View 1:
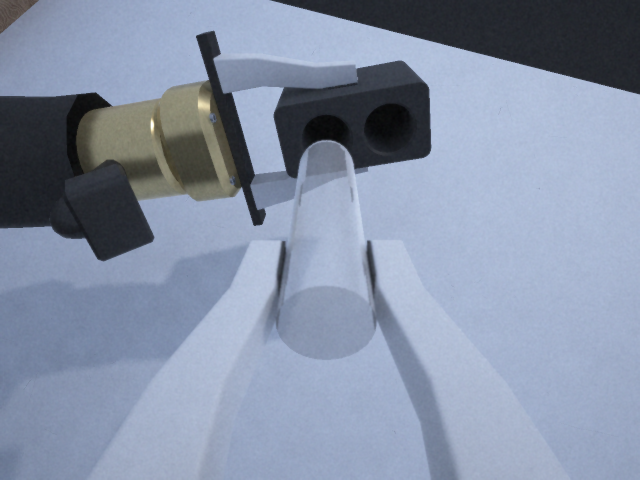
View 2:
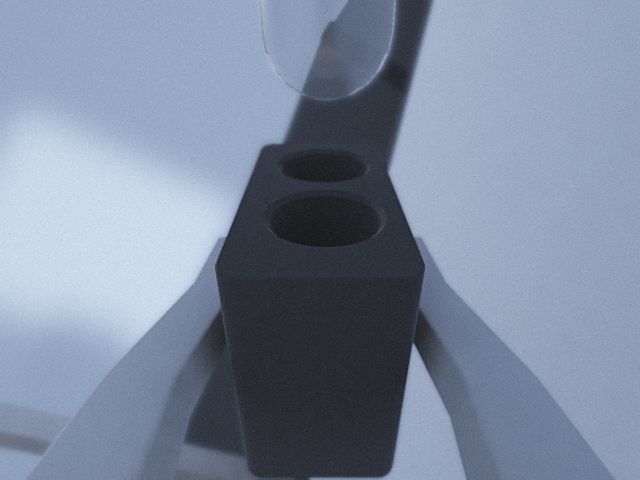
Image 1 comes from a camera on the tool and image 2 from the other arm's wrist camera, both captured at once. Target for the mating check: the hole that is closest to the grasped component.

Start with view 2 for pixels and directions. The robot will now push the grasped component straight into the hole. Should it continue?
Yes. It's lined up and straight, so push it straight in.
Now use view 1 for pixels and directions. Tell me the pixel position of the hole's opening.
[326, 140]
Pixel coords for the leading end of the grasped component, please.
[326, 158]
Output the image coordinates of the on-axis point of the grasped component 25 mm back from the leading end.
[326, 181]
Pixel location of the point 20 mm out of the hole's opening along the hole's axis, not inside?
[326, 154]
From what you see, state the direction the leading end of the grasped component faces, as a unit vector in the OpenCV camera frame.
[0.01, -0.53, 0.85]
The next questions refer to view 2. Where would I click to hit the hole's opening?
[324, 214]
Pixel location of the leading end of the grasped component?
[326, 98]
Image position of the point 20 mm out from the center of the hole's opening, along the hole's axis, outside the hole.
[325, 120]
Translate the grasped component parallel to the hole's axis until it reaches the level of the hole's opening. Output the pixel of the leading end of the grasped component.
[325, 214]
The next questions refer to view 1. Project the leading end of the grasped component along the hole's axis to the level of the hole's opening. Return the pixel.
[326, 140]
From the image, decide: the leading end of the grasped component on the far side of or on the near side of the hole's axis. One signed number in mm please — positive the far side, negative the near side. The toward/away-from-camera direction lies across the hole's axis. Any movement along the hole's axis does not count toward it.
0
